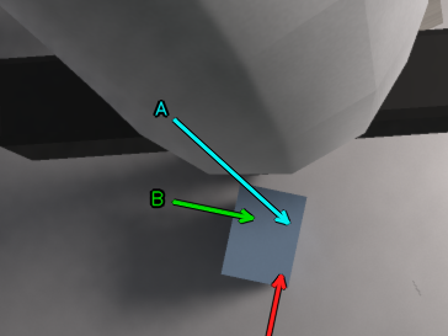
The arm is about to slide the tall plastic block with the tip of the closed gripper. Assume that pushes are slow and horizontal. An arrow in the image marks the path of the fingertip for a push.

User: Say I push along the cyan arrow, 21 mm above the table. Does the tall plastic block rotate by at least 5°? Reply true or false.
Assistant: true
